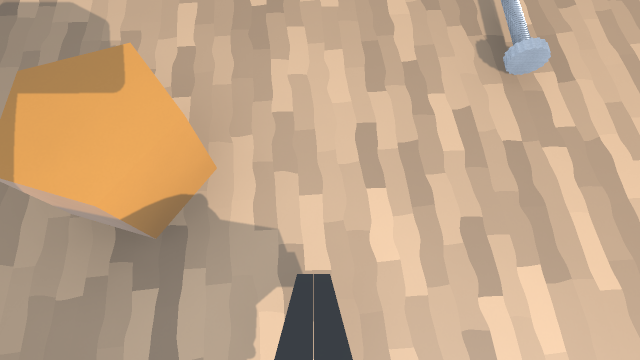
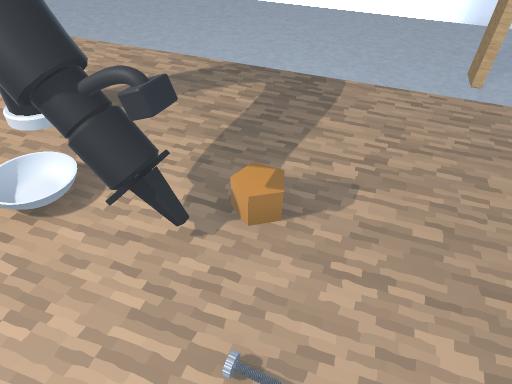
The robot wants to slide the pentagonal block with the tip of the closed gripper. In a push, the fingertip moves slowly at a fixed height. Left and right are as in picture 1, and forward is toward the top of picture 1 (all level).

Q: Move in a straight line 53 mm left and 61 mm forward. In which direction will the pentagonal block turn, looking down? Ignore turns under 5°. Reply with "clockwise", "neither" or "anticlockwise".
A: anticlockwise

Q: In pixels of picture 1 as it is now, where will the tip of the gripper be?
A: (181, 127)

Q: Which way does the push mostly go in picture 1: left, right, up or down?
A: up

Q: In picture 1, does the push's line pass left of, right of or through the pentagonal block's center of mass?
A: Right of it
